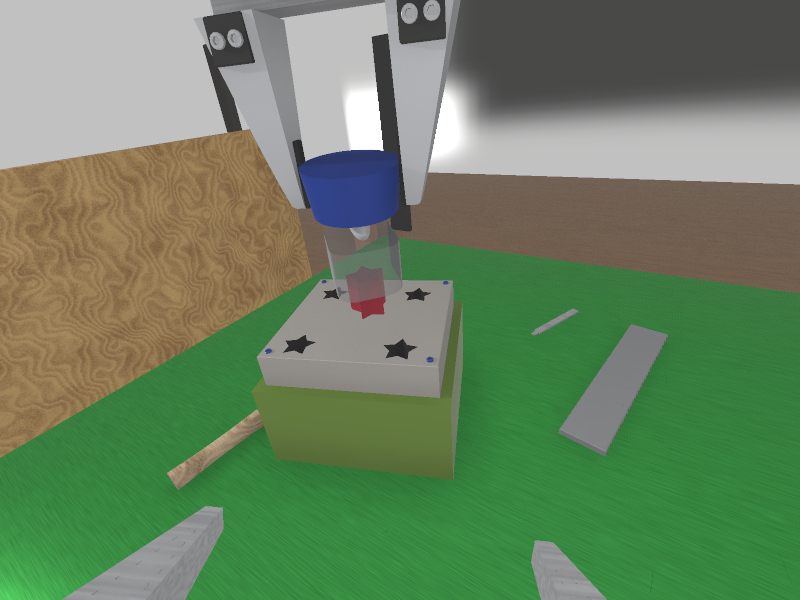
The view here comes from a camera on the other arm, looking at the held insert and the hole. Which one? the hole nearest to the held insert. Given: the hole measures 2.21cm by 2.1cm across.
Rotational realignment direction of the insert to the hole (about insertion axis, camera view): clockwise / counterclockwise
clockwise
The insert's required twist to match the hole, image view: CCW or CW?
CW
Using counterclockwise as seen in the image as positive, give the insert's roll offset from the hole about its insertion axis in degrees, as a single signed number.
27
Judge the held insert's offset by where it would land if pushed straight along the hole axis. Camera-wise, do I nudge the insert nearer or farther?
nearer
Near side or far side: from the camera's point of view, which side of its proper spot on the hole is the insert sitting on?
Far side
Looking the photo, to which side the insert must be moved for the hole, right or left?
Right
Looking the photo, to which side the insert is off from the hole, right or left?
Left
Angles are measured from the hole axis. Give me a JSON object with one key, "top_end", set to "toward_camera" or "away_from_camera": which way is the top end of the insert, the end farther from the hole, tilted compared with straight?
{"top_end": "toward_camera"}
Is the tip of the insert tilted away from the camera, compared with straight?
Yes
